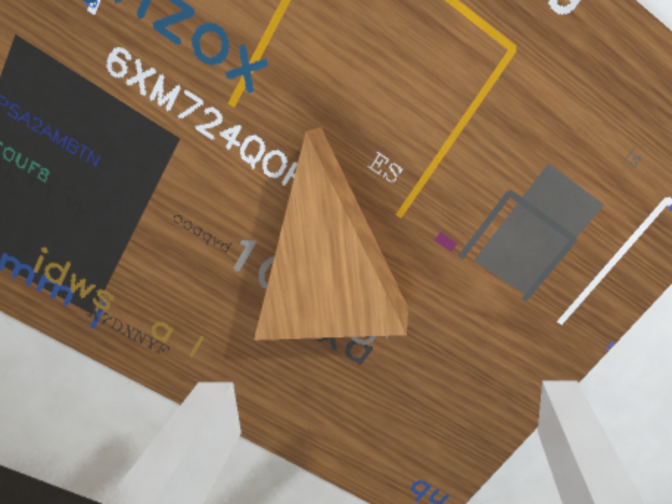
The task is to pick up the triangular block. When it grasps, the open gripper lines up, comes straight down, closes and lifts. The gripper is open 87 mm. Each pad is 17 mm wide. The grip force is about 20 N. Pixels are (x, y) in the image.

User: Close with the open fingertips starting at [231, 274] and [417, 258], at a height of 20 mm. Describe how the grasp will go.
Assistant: It's held firmly, and lifts cleanly.
